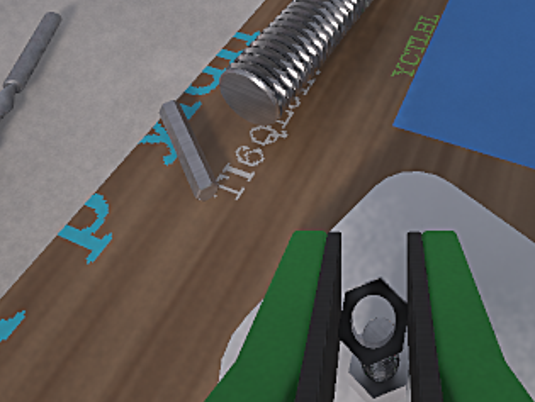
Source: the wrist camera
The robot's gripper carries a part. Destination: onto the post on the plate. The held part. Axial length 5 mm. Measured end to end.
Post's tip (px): [380, 336]
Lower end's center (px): [373, 317]
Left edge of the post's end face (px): [361, 337]
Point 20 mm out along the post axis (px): [379, 269]
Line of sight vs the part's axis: 5.7°
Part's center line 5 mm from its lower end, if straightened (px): [373, 300]
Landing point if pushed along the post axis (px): [374, 338]
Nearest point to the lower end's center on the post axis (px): [379, 315]

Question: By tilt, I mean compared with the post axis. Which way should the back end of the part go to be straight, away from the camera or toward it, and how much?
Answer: Away from the camera, 29.9 degrees.

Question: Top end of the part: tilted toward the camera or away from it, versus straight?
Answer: Toward
